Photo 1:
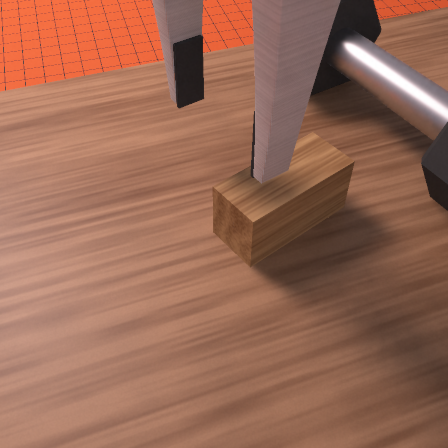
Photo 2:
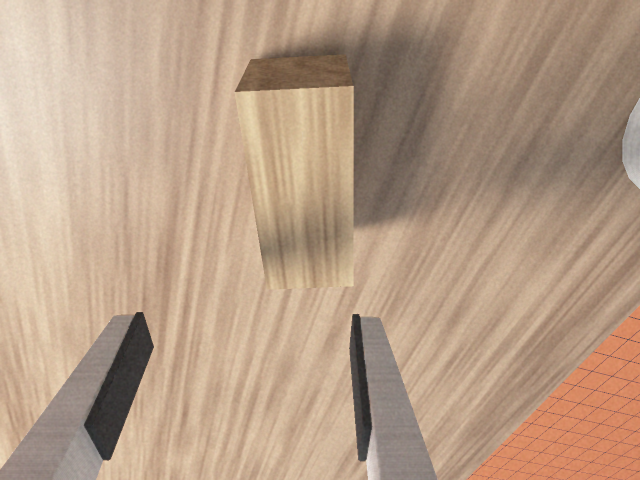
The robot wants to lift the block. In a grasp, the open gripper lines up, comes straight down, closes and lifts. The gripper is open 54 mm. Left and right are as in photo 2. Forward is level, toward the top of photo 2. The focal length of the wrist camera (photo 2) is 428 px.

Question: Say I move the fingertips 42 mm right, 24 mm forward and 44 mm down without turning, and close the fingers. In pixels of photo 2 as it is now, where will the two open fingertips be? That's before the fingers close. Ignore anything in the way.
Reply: (306, 172) and (474, 174)

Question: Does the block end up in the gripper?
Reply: No.
